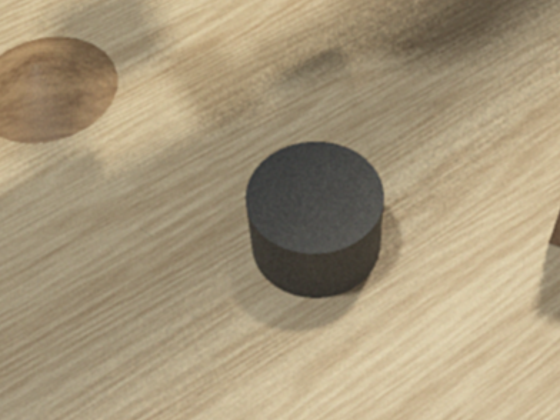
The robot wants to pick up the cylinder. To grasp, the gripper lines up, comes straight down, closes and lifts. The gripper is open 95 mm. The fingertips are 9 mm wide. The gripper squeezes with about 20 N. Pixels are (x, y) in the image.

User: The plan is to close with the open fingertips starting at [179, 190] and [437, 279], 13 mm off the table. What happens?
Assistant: It's held firmly, and lifts cleanly.
